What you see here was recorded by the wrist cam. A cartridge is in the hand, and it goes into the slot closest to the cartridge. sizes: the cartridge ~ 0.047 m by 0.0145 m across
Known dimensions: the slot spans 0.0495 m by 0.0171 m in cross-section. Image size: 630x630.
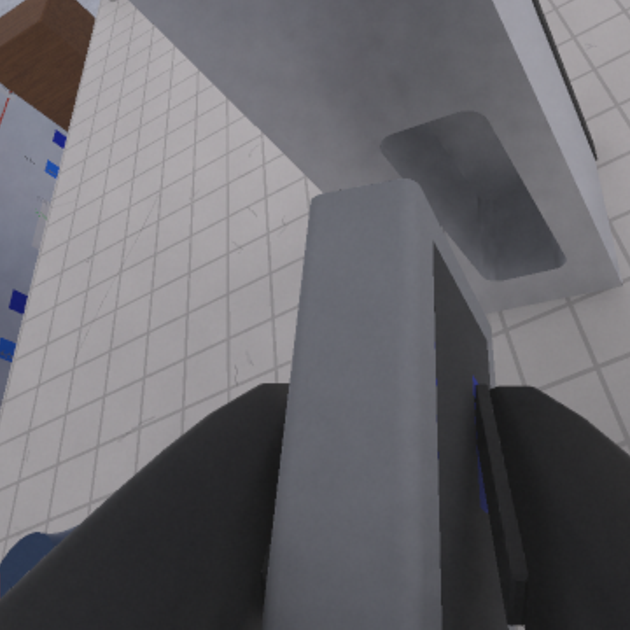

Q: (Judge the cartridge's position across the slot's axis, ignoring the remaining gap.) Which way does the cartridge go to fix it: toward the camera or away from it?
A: Away from the camera, 6.3 mm.

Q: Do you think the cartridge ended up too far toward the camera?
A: Yes

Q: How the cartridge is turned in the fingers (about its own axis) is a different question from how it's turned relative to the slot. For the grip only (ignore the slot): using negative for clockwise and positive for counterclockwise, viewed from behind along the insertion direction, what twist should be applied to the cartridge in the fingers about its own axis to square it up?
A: -19°

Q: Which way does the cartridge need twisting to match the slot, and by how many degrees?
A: Counterclockwise, 9°

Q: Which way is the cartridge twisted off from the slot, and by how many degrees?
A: Clockwise, 9°

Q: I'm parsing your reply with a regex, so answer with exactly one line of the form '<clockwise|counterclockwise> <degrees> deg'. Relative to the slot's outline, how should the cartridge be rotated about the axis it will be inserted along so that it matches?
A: counterclockwise 9 deg

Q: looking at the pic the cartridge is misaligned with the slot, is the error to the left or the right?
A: to the left
